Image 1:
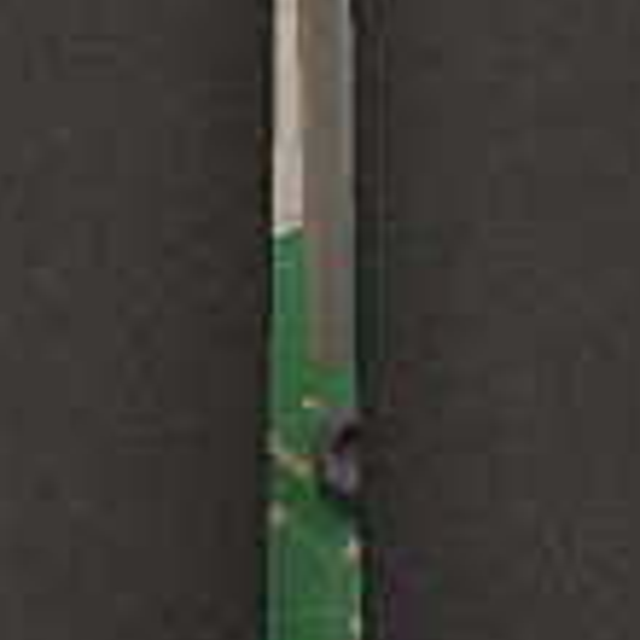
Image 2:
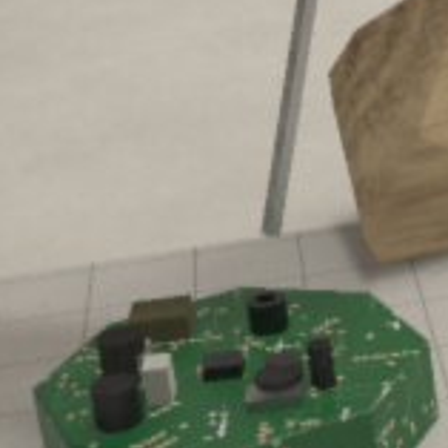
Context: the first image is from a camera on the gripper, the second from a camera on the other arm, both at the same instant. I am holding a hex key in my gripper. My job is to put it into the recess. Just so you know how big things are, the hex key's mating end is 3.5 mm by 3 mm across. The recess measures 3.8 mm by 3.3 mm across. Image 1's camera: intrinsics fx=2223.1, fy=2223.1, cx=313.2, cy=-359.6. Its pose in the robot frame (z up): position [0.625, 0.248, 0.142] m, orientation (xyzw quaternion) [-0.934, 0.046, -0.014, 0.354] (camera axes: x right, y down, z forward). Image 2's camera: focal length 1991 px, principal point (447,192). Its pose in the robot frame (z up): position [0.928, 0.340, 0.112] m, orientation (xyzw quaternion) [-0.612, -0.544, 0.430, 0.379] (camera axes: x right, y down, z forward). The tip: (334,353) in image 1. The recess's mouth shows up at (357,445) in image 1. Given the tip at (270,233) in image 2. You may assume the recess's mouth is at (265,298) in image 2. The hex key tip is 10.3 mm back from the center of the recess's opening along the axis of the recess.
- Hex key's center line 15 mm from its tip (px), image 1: (330,191)
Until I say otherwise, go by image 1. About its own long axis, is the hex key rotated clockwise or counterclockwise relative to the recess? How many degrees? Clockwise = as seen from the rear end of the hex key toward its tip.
Can't tell exactly from this view: probably between 13° clockwise and 15° counterclockwise. I'd look again from closer, or from another side.
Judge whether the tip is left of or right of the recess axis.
Left
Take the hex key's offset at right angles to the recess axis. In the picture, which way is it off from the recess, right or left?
left
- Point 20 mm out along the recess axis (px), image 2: (246,181)
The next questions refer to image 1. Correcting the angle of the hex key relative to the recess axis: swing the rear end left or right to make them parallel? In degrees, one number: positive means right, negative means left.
1
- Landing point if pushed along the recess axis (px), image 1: (334,415)
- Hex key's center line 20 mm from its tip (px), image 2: (289,115)
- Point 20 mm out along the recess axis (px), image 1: (360,320)
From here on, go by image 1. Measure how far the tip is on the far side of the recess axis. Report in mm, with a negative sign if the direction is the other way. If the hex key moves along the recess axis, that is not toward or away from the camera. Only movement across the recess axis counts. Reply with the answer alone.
2.1
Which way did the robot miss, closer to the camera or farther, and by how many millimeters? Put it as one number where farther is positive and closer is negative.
+2.1 mm
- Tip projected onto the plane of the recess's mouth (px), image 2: (279,293)
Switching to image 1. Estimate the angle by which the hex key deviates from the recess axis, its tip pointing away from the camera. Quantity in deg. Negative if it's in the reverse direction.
-17
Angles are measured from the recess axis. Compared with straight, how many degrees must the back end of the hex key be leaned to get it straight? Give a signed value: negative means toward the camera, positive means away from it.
-17°
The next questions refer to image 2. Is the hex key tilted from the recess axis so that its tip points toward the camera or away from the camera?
Away
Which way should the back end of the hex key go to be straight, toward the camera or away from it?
Away from the camera, by 2°.
